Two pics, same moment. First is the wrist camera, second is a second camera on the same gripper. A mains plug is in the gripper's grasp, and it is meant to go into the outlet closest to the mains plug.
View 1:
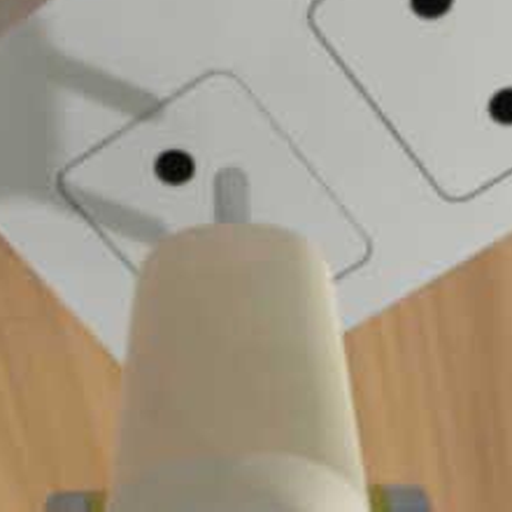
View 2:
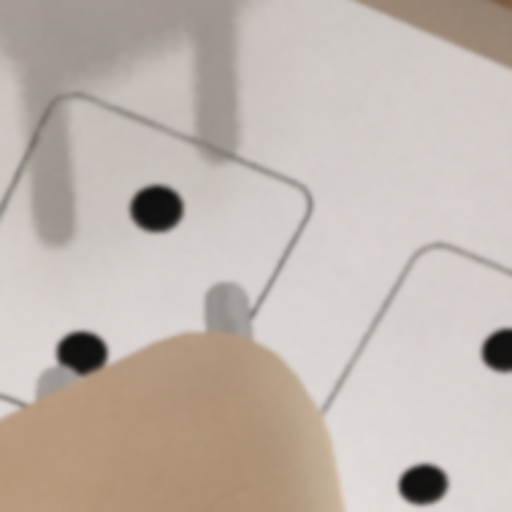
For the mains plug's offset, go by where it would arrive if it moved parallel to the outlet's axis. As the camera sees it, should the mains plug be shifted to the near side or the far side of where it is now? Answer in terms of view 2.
the near side
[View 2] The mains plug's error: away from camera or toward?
Away from the camera.
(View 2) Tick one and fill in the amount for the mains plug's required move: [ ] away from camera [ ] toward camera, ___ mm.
Toward camera, 1.0 mm
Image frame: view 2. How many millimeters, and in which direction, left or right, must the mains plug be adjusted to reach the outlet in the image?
2.5 mm, left
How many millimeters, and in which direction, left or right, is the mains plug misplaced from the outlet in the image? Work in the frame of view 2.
2.5 mm, right
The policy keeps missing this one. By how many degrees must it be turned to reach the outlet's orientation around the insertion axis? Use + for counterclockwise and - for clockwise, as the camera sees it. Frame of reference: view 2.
35°
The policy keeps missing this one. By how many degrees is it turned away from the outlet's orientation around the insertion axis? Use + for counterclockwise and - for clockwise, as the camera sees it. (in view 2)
-35°
